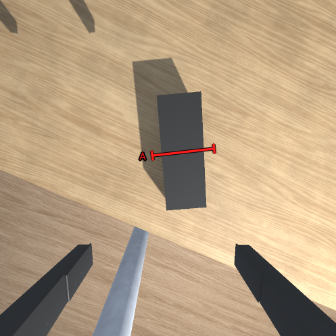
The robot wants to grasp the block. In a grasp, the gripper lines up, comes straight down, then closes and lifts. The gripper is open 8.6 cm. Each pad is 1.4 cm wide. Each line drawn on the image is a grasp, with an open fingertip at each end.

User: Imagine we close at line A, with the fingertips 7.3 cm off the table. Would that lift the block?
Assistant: No
